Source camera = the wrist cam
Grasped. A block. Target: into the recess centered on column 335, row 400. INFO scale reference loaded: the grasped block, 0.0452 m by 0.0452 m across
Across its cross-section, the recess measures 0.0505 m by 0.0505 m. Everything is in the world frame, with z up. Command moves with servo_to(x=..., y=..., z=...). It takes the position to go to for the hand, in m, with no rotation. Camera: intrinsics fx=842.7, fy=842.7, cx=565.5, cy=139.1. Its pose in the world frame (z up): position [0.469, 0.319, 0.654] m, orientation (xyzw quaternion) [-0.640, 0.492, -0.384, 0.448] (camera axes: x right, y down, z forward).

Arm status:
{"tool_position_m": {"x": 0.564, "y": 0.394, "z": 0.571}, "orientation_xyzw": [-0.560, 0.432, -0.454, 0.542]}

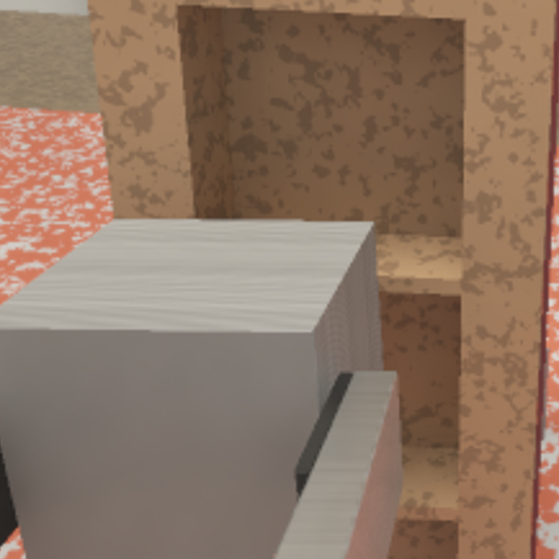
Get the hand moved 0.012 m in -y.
servo_to(x=0.564, y=0.382, z=0.571)
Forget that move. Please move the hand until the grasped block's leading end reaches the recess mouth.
servo_to(x=0.577, y=0.386, z=0.550)
